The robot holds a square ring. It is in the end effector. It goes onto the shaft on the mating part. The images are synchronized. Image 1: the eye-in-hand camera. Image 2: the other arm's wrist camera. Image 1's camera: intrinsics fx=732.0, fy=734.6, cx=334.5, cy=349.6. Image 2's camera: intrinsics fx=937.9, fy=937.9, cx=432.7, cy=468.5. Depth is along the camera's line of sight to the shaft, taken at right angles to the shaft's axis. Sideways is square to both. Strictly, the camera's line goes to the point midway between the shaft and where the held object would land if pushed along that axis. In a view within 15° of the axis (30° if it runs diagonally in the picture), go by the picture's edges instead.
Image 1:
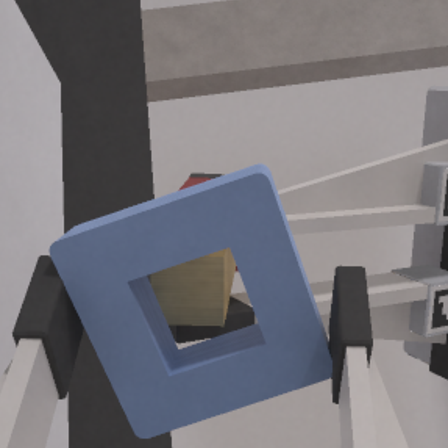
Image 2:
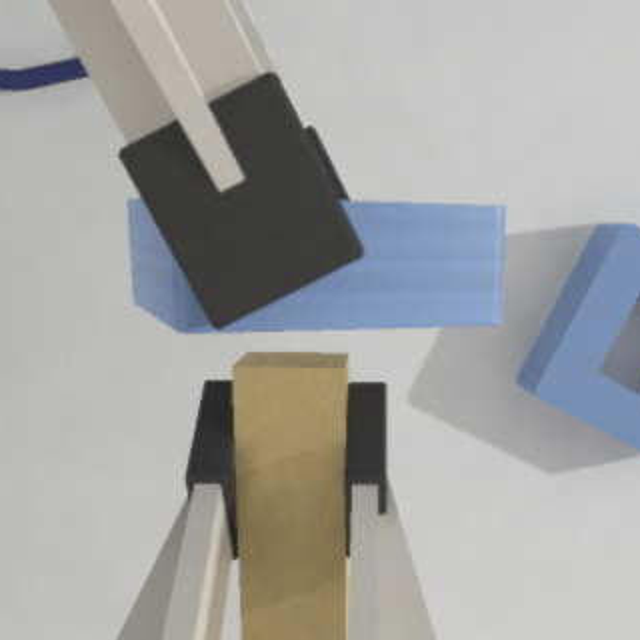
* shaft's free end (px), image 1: (187, 291)
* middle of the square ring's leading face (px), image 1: (205, 291)
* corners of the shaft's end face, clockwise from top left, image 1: (149, 254), (223, 257), (223, 326), (152, 324)
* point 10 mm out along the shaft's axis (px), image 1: (182, 303)
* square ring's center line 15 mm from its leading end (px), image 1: (198, 312)
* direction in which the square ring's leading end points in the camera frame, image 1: [-0.08, -0.35, 0.93]
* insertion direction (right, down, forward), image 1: [-0.08, -0.35, 0.93]
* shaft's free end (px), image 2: (293, 359)
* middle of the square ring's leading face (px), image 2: (304, 313)
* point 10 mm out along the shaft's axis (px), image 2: (292, 293)
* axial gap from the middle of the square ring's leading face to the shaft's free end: 7 mm
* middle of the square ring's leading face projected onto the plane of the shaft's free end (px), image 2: (305, 364)
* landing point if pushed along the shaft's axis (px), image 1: (208, 282)
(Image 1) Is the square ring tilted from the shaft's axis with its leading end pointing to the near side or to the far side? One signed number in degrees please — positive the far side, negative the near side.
0
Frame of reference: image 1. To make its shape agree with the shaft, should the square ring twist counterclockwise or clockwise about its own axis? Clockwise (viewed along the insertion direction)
clockwise
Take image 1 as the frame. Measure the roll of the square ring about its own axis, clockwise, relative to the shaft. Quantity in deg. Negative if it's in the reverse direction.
-21
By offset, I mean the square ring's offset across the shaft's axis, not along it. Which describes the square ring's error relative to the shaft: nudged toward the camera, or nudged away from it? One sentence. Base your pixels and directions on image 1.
It's nudged toward the camera.
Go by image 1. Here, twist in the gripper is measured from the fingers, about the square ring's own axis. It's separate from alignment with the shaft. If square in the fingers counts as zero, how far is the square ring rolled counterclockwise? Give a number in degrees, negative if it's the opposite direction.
21
